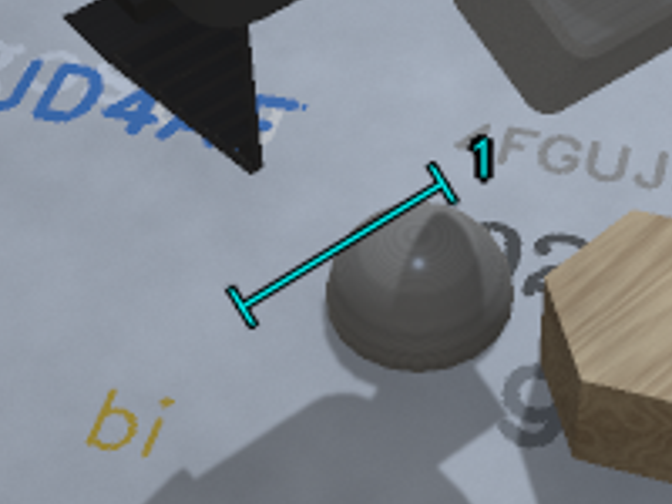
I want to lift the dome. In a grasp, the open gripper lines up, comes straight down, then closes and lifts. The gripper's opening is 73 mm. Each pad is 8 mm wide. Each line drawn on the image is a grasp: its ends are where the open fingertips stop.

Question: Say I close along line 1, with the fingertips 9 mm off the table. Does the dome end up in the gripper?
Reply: No
